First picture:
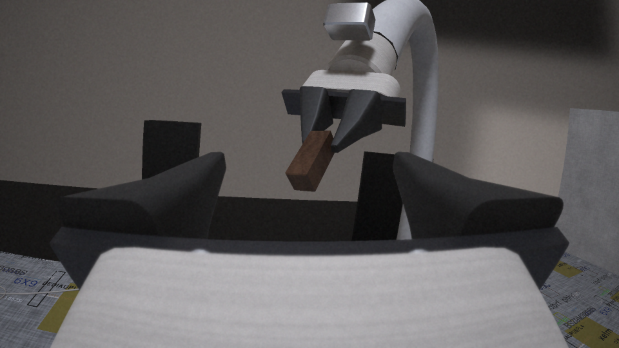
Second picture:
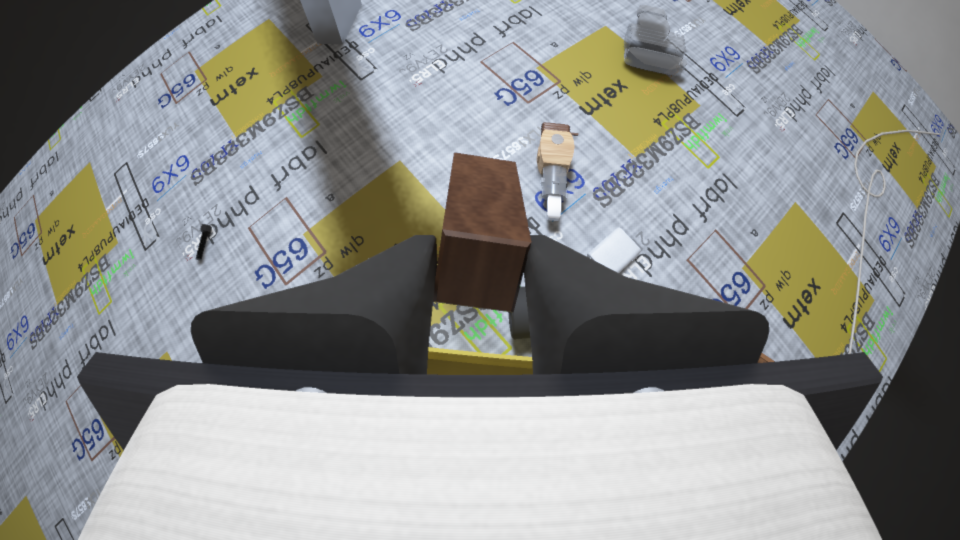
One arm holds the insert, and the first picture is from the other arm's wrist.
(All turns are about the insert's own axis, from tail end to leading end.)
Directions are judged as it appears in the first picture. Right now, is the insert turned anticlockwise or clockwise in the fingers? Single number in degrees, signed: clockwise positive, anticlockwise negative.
-9

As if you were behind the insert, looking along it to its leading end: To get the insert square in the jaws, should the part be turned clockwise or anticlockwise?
Anticlockwise

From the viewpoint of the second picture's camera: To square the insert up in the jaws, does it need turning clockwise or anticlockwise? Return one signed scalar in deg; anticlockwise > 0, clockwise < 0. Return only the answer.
9
